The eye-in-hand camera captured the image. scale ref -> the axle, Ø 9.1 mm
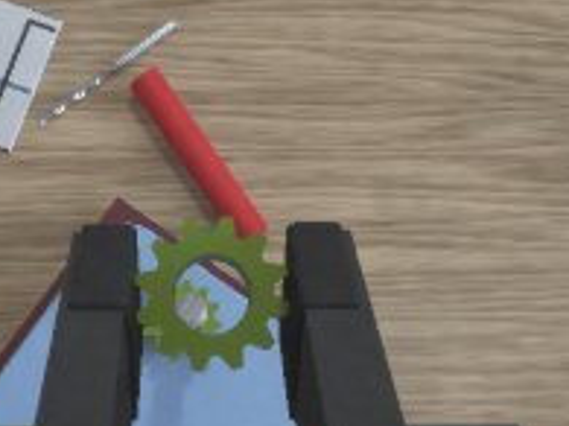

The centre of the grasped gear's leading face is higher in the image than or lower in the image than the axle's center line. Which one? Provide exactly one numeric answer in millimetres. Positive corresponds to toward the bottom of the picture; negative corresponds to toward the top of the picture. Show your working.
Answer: Leading end at (210, 297), axle at (190, 310)
Gap along the axis ≈ 67.5 mm
Pushed straight on, it lands at (183, 321)
Its miss has a component of 11.1 px toward the bottom of the picture
Scale that way ≈ 4.04 px/mm
Offset = 11.1 / 4.04 = 2.7 mm
Answer: 2.7
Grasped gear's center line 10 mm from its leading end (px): (212, 293)
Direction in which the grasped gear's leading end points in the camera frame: [0.01, 0.10, 0.99]
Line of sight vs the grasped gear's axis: 3°
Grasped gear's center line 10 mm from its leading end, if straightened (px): (217, 291)
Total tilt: 5°
